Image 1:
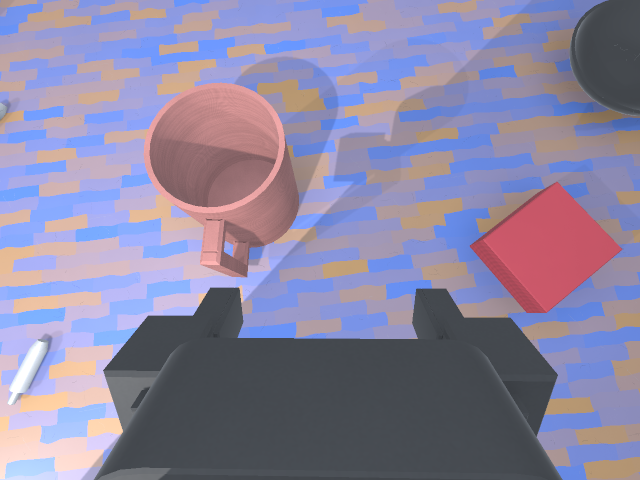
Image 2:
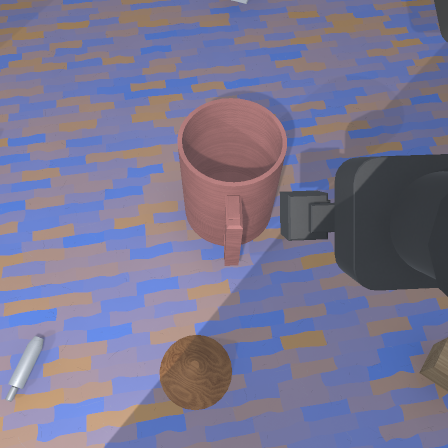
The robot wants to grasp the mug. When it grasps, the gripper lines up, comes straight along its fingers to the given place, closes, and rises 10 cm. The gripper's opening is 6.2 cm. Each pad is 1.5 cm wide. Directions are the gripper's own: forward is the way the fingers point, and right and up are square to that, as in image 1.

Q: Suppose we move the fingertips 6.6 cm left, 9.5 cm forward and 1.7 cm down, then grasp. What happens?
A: It's held firmly, and lifts cleanly.
